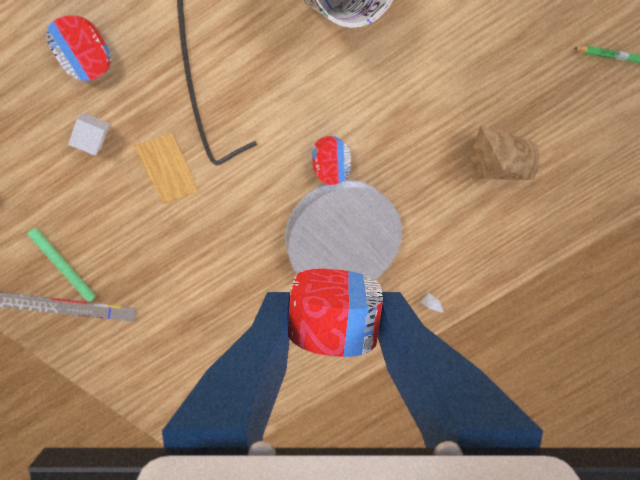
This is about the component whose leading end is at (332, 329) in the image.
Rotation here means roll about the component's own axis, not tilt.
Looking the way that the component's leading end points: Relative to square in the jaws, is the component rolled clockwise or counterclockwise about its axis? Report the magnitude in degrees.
Clockwise, 4°
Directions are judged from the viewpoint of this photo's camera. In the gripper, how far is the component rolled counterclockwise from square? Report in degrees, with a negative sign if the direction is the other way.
-4
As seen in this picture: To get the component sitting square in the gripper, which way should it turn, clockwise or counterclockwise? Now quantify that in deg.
Counterclockwise, 4°
